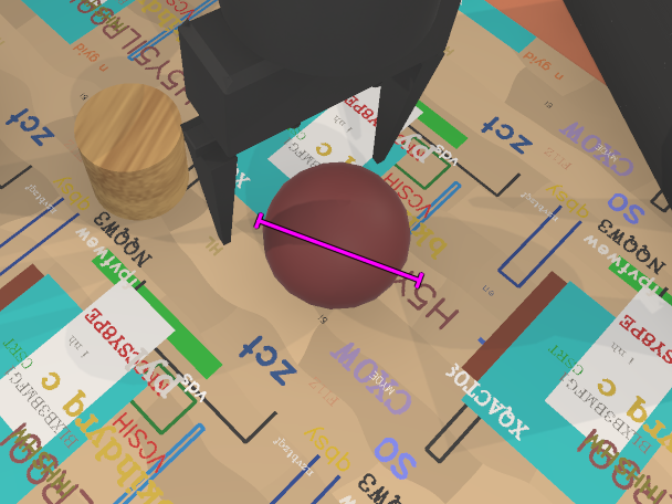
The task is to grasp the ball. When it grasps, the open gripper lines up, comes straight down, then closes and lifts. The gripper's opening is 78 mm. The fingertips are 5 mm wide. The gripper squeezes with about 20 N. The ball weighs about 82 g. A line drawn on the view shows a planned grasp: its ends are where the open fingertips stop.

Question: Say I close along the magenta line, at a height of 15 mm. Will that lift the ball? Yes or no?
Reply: Yes
